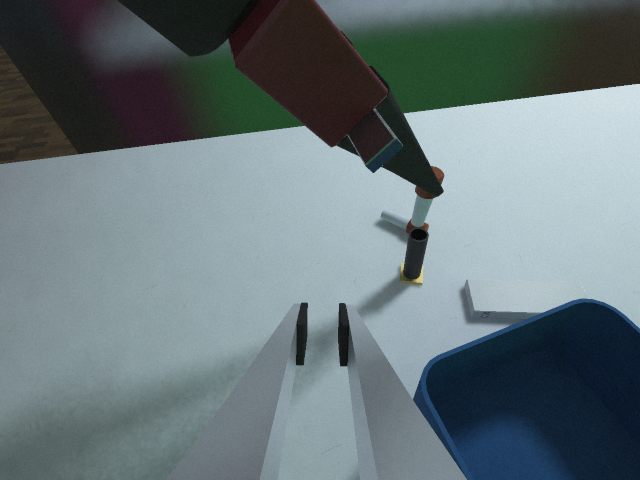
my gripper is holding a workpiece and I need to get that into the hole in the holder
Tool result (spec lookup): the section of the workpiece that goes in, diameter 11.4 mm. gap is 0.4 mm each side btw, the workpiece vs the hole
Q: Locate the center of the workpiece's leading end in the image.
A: [417, 222]
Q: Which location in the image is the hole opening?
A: [418, 234]
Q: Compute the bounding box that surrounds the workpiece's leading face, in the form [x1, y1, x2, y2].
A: [410, 217, 423, 226]
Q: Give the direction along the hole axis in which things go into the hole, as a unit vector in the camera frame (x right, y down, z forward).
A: [0.07, 0.66, 0.75]
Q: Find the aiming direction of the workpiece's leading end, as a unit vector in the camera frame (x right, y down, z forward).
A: [-0.01, 0.65, 0.76]
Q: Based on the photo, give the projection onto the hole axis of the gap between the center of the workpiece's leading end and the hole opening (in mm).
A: 11.0
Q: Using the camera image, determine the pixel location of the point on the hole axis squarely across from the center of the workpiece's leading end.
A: [420, 224]
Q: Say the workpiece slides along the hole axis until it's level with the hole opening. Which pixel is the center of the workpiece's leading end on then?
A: [415, 232]
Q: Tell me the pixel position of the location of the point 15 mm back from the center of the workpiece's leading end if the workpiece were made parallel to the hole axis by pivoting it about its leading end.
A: [419, 207]
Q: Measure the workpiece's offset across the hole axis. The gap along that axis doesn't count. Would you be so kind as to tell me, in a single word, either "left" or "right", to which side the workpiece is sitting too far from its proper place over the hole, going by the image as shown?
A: left
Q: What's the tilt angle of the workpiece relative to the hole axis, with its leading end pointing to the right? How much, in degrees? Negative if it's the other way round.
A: -5
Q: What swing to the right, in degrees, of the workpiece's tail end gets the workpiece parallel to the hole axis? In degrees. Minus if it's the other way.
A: -5
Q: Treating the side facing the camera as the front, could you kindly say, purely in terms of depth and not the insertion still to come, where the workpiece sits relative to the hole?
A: Behind it
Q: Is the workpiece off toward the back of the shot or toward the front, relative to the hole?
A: Toward the back
